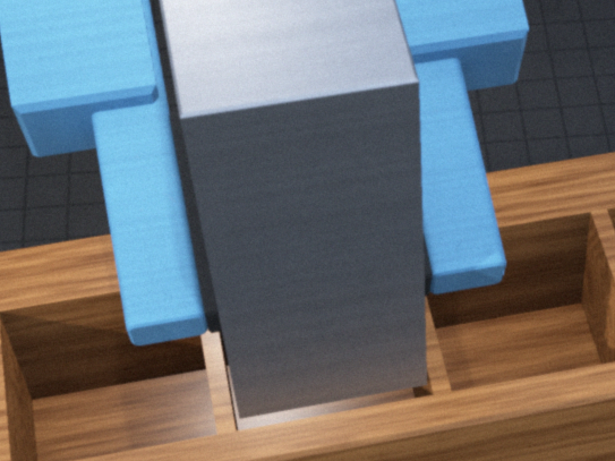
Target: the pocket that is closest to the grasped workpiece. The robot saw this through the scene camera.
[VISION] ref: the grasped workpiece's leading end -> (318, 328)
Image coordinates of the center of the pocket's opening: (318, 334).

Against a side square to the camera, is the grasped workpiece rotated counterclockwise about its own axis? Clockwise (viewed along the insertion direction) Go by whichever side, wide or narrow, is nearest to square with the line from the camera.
yes

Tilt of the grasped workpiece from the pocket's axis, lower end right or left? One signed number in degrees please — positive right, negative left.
0

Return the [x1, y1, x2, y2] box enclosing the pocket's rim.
[209, 244, 433, 430]

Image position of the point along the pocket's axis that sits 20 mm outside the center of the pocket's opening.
(309, 259)

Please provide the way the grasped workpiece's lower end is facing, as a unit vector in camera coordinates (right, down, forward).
[-0.02, 0.57, 0.82]

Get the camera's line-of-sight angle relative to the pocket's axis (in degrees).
37°

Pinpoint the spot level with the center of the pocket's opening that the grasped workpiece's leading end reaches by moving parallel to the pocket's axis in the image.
(318, 334)

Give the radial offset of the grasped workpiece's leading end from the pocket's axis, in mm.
0.0 mm
